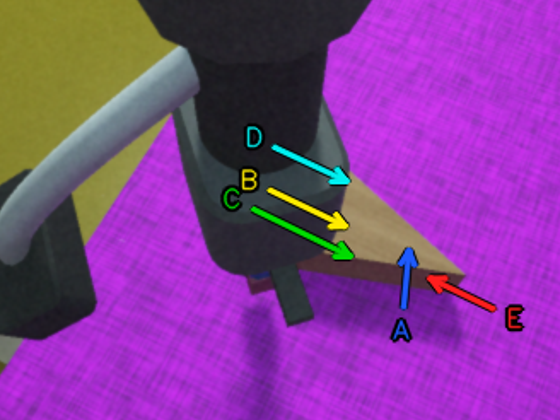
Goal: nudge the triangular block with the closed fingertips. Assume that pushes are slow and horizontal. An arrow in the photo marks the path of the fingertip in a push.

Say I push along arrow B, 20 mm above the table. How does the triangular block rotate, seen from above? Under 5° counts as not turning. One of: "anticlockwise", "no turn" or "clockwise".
no turn

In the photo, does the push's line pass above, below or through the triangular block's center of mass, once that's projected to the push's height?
Through it

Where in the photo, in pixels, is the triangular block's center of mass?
(359, 237)
